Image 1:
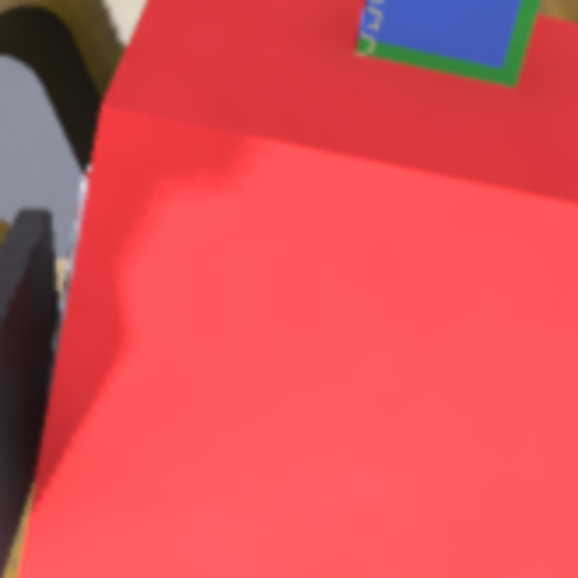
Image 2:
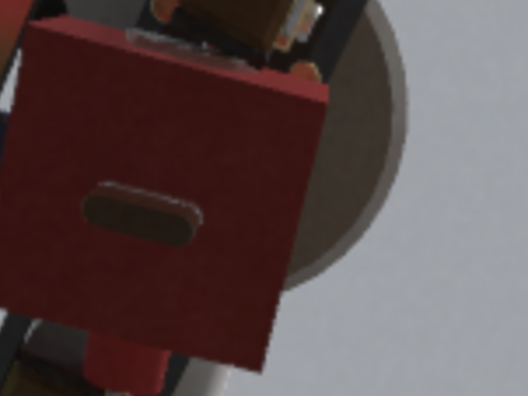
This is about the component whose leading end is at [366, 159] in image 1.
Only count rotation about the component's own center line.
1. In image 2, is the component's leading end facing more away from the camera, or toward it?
toward

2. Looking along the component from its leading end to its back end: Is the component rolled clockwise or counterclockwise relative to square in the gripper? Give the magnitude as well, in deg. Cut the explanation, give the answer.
13° counterclockwise

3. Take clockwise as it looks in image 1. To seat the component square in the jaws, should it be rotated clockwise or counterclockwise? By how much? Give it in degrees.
13° counterclockwise

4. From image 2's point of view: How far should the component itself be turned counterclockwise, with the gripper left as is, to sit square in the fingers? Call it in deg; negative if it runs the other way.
-13
